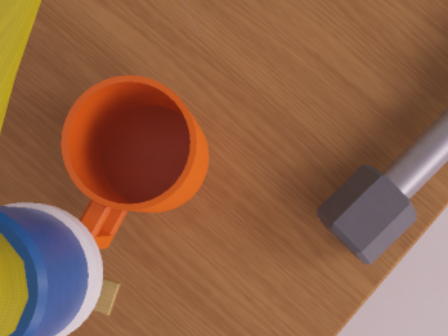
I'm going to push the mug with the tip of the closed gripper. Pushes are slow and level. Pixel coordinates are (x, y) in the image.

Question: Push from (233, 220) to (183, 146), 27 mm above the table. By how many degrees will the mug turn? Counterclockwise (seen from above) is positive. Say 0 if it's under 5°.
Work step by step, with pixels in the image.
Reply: In the image, it goes mostly up.
The center of mass is at (138, 160). Projected to the push's height, it's at (142, 162).
The push's line passes right of the center of mass.
Pushing up, right of the center of mass, turns it counterclockwise.
Answer: 41
